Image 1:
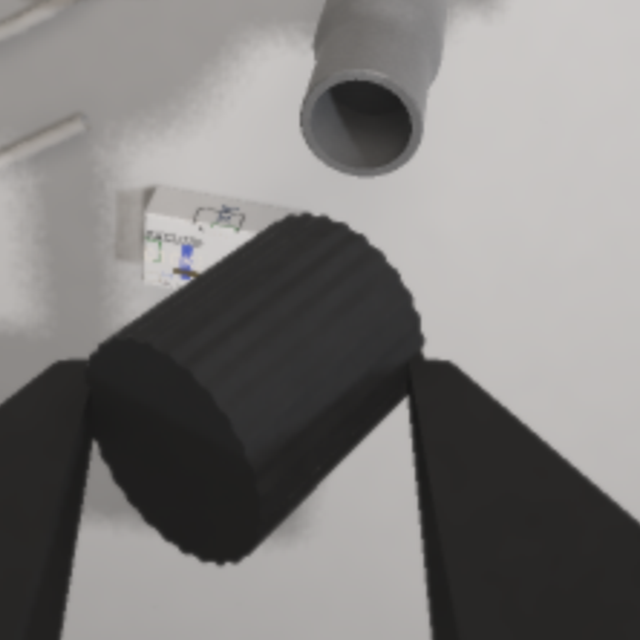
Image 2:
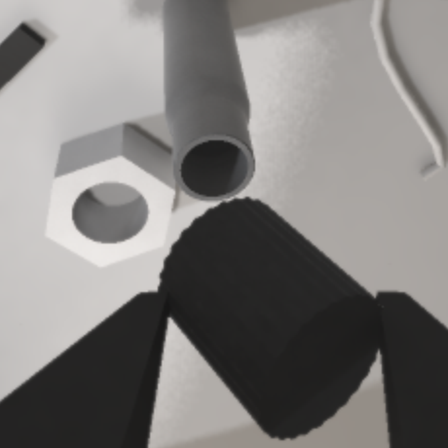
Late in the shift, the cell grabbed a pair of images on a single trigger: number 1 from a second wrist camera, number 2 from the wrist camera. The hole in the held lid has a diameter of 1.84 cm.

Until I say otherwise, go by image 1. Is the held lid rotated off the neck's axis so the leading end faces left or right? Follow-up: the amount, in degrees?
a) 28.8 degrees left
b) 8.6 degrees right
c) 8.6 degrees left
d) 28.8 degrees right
d

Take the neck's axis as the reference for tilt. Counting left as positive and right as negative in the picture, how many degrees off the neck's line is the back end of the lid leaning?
28.8°
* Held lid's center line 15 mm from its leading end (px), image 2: (272, 313)
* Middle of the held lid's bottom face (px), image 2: (220, 260)
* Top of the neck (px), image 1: (360, 125)

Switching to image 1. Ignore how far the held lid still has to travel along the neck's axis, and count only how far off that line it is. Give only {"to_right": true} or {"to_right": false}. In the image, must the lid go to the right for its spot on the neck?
{"to_right": false}
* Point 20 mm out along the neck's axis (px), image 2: (221, 228)
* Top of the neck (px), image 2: (214, 168)
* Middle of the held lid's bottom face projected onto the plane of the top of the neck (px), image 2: (208, 151)
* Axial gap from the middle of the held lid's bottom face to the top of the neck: 3.4 cm
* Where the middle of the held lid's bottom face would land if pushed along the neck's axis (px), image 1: (367, 153)
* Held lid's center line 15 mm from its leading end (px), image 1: (252, 379)

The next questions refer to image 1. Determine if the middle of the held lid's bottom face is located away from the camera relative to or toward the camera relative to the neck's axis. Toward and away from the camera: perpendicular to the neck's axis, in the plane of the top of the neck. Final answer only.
Away

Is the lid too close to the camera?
No.
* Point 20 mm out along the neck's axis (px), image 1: (342, 206)
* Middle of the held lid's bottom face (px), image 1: (336, 309)

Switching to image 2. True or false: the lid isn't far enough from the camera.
True

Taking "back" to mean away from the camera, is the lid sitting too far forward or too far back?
too far forward
